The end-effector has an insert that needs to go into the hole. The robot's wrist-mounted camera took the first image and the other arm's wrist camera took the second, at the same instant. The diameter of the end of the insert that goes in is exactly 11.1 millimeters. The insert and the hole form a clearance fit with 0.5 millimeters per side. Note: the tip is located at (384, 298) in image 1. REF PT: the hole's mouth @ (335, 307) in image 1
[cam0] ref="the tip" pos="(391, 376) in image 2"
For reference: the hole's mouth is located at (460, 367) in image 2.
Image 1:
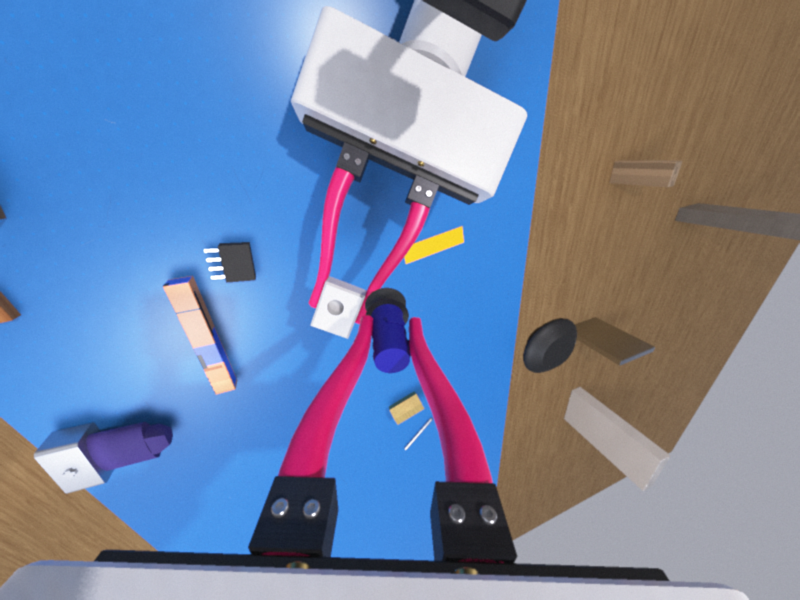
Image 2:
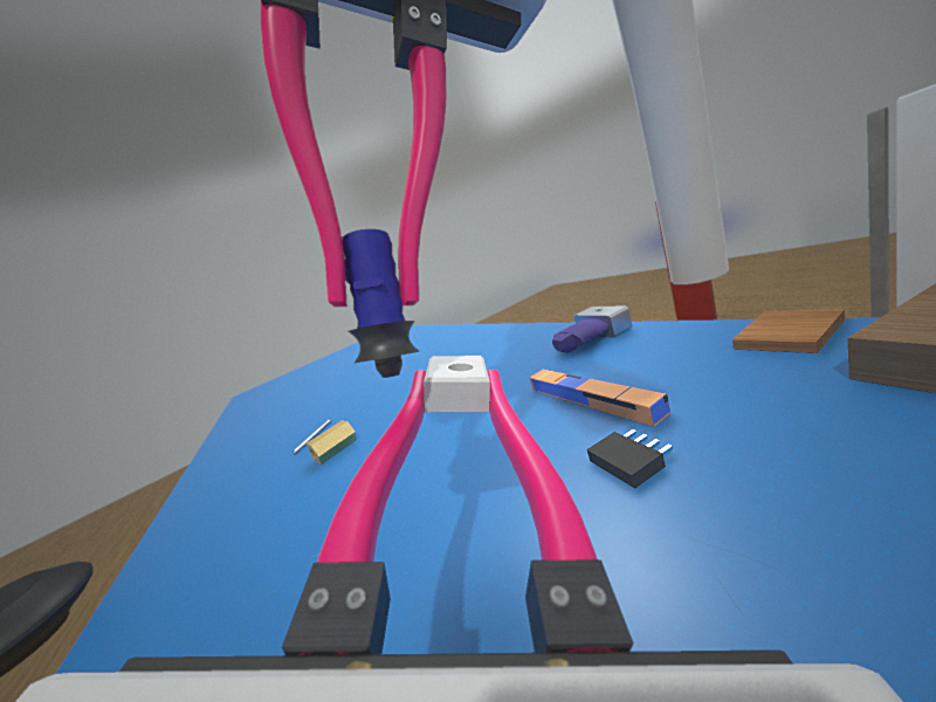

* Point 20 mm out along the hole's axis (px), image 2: (460, 326)
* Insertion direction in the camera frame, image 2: [0.00, 0.96, 0.27]

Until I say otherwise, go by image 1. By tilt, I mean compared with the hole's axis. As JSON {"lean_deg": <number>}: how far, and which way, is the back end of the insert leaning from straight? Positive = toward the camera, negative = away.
{"lean_deg": -15}

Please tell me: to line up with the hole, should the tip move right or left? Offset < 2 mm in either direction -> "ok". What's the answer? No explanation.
Left

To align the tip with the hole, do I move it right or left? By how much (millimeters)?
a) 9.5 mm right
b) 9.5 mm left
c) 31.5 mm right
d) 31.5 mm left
d
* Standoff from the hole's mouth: 3.0 mm
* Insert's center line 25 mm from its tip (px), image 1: (387, 321)
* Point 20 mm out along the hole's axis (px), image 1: (330, 318)
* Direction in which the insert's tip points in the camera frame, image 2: [0.17, 0.98, 0.04]

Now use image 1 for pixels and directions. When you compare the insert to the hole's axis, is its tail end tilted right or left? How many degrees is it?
8 deg right

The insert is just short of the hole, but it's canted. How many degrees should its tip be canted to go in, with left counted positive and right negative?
-8°
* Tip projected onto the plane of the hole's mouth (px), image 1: (384, 296)
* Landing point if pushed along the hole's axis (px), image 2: (391, 383)

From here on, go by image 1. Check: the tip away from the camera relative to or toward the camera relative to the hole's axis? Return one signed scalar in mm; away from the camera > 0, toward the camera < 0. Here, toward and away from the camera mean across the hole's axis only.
-16.8
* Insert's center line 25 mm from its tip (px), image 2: (380, 317)

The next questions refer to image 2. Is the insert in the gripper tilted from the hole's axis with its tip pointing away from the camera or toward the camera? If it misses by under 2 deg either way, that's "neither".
Toward

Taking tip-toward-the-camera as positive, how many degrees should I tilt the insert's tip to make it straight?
-14 degrees
